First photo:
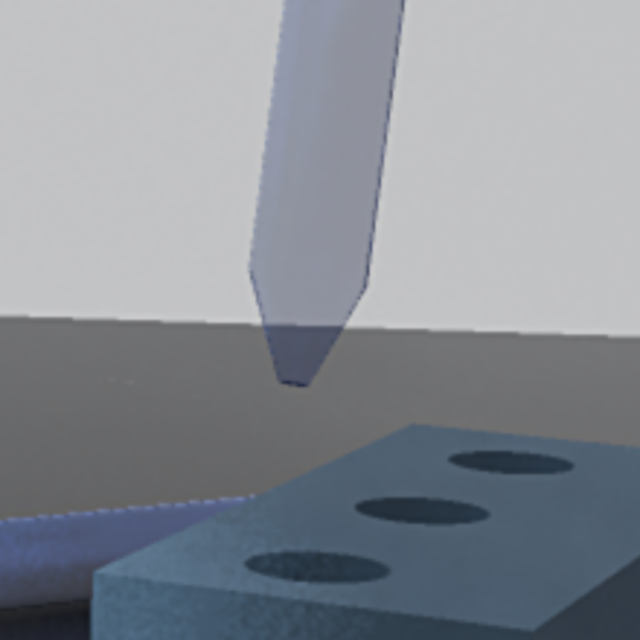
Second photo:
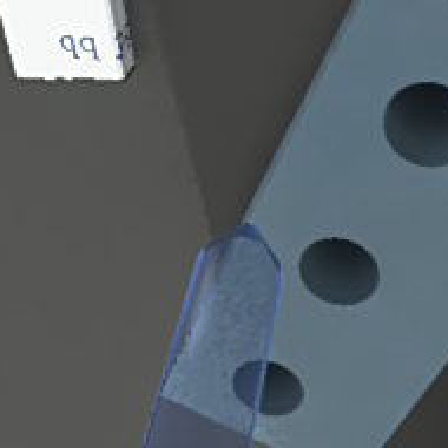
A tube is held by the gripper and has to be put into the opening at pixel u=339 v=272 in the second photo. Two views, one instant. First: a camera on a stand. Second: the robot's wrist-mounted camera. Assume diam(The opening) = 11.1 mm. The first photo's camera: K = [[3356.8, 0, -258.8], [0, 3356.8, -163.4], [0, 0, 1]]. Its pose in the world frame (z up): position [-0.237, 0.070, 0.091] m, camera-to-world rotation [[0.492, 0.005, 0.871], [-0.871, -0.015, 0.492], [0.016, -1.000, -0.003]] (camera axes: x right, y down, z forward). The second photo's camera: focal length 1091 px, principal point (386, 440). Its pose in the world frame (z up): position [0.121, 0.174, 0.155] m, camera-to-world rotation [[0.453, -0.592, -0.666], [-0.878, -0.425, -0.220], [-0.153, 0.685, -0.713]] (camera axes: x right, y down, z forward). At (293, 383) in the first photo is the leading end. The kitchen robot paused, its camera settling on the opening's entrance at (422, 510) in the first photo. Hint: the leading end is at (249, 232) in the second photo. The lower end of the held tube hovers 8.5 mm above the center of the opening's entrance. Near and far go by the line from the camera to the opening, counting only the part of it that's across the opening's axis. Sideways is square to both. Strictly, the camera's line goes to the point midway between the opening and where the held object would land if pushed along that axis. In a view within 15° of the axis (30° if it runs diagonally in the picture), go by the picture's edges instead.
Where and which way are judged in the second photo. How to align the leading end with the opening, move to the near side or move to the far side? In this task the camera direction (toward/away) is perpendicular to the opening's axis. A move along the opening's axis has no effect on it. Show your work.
The second photo: leading end at (249, 232), opening at (339, 272)
The first photo: leading end at (293, 383), opening at (422, 510)
Let g be the gap along the axis, d the offset away from the second photo's camera, and s the offset to the right in the second photo
s ≈ -12.6 mm
In the second photo it looks -1.2 mm out along the axis: 0.6 g + 0.8 d + 0.06 s = -1.2
In the first photo it looks 10.1 mm out along the axis: 0.98 g - 0.19 d - 0.04 s = 10.1
Solving: g = 8.5 mm, d = -6.9 mm
So: far side
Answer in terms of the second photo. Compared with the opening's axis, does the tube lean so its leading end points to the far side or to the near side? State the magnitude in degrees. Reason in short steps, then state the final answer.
If it were straight, the tube would be seen about 36° from end-on
It's seen about 33° from end-on
Its tail end leans 36 - 33 = 3° to the near side, so its leading end points to the far side
So: far side, 3°
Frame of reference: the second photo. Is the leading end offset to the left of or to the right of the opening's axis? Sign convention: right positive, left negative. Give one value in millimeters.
-12.6
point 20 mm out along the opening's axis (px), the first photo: (426, 269)
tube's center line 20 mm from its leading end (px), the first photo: (324, 153)
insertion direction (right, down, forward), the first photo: [-0.02, 1.00, 0.00]
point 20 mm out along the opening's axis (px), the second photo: (308, 365)
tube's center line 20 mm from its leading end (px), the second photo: (225, 328)
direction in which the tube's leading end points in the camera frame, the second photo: [0.03, -0.67, 0.74]
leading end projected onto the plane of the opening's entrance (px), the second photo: (265, 196)
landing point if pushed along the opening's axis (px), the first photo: (291, 482)
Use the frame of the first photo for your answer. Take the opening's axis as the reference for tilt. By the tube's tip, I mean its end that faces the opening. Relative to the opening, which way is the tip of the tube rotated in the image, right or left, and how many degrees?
Left, 7 degrees
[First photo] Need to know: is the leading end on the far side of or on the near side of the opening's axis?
far side
